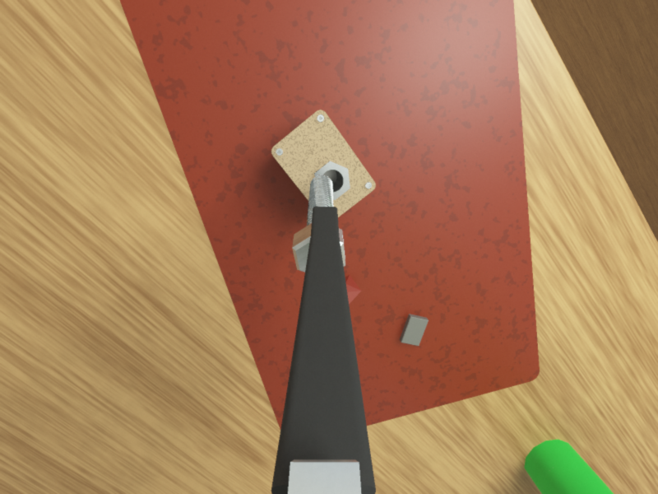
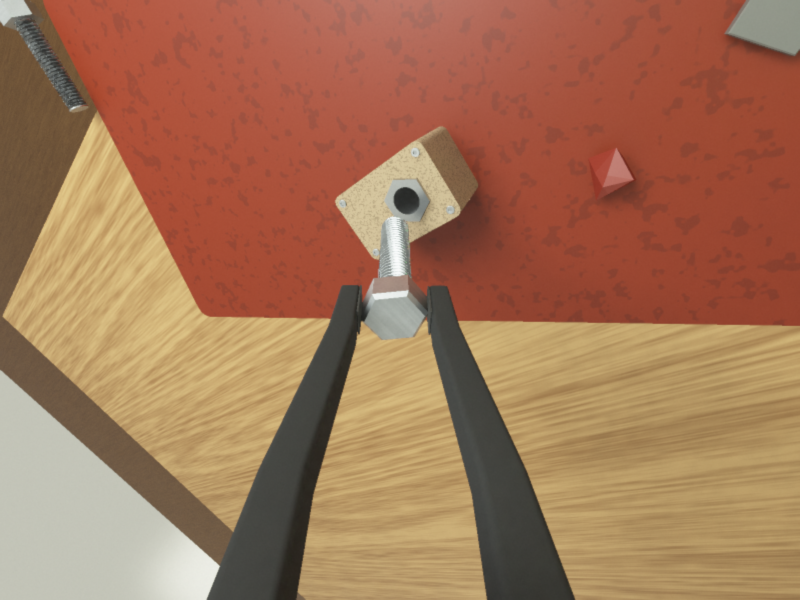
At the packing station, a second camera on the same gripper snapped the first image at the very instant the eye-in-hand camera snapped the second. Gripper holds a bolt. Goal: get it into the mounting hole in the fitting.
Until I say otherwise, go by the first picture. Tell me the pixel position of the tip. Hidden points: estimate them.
[321, 184]

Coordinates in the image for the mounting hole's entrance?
[332, 181]

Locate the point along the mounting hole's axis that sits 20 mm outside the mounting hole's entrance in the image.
[335, 183]

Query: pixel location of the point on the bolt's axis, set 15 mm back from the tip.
[321, 195]

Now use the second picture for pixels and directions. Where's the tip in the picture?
[395, 228]

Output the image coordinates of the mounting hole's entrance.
[406, 201]

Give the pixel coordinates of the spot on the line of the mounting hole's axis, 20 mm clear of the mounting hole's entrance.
[394, 211]

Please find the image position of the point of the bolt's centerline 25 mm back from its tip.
[394, 250]

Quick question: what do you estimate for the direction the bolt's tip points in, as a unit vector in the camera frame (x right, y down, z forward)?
[-0.01, -0.60, 0.80]

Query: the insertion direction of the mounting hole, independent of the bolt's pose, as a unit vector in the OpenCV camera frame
[0.35, -0.50, 0.79]

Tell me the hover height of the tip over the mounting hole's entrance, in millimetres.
20.6

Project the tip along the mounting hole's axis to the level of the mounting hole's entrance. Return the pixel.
[407, 216]

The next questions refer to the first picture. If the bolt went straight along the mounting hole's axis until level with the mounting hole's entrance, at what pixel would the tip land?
[319, 182]

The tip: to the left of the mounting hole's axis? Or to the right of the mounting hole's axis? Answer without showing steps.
Left

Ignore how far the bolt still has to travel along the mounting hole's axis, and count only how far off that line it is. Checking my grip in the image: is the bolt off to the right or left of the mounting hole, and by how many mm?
Left, 9.6 mm

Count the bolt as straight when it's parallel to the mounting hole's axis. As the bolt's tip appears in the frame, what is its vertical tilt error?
Tip tilted up

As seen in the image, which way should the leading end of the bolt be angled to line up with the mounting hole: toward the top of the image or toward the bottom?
bottom

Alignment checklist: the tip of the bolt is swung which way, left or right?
right

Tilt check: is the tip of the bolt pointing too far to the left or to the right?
right

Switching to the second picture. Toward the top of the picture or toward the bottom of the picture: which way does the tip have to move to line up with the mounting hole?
Up
